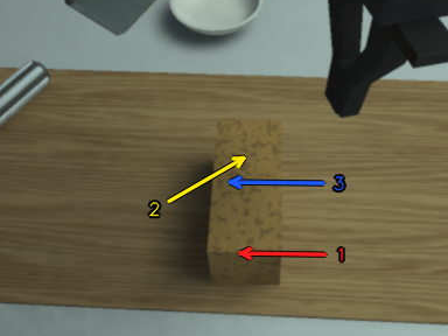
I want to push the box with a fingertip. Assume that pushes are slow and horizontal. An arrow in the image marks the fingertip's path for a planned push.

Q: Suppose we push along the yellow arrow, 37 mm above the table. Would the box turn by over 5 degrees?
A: Yes
